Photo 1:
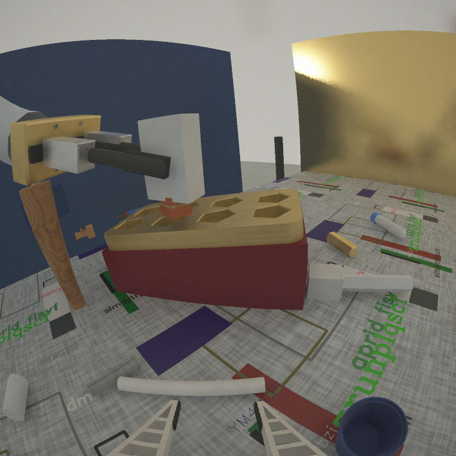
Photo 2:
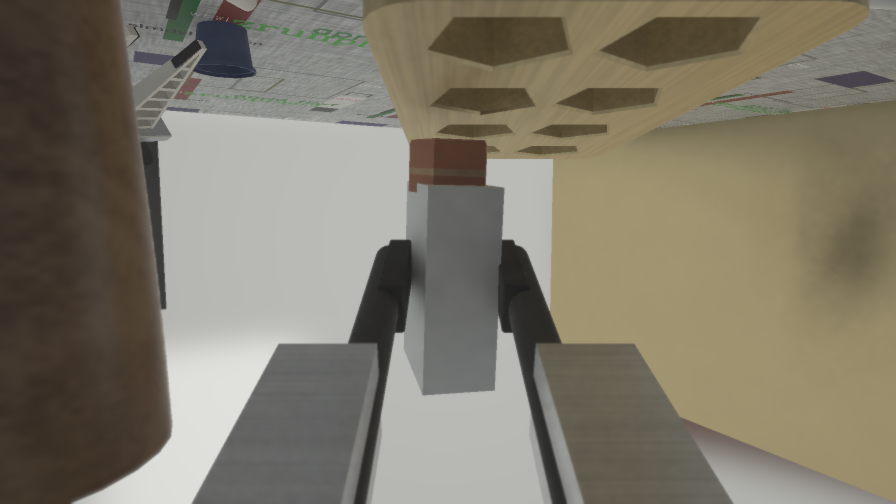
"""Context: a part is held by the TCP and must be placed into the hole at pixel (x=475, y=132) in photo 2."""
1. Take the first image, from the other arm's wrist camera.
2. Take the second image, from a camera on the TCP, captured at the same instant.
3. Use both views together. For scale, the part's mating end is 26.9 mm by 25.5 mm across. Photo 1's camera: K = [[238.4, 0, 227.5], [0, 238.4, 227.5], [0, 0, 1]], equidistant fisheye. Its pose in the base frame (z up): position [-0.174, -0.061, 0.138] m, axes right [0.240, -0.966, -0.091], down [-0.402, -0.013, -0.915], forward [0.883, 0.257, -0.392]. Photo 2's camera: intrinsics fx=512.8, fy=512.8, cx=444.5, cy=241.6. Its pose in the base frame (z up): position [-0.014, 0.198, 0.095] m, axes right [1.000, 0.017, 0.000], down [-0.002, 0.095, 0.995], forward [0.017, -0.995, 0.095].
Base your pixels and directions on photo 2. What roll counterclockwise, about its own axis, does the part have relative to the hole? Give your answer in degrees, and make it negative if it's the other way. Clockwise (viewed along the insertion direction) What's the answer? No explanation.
-13
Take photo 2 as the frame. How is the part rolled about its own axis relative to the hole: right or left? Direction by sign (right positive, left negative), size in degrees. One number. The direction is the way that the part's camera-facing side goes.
13
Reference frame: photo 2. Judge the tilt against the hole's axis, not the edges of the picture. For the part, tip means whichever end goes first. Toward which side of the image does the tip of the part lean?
Right
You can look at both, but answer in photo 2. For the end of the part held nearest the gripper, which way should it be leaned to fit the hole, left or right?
right
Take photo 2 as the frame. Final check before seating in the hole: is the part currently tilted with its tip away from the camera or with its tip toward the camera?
It is tilted with its tip 7° toward the camera.
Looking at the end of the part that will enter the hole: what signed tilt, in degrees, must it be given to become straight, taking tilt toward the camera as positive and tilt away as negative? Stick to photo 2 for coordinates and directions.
-7°
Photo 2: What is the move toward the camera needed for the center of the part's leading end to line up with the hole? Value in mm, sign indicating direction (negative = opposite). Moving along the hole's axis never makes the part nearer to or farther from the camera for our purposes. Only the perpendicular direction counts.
-29.1
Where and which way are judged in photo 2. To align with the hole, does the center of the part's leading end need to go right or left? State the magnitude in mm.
8.0 mm right
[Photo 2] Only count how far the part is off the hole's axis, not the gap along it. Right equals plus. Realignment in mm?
8.0 mm
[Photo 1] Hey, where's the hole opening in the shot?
[215, 215]
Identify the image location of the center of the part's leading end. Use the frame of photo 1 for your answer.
[178, 212]
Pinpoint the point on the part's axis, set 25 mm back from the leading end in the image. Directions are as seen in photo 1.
[174, 183]
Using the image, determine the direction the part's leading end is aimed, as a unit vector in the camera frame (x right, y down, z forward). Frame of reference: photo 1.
[0.05, 0.90, 0.43]
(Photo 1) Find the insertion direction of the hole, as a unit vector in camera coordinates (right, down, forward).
[0.17, 0.91, 0.37]
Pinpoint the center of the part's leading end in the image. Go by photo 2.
[452, 140]
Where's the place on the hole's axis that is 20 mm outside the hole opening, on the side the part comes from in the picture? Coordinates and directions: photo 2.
[475, 184]
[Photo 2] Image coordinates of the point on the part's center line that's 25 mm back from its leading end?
[449, 216]
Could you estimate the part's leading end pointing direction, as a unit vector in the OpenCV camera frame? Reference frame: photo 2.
[0.03, -0.99, -0.15]
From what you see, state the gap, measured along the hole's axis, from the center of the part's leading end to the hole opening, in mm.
8.5
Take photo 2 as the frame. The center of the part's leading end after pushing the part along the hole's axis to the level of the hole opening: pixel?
[452, 114]
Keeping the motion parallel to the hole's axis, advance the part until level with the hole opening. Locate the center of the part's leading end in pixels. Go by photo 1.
[180, 222]
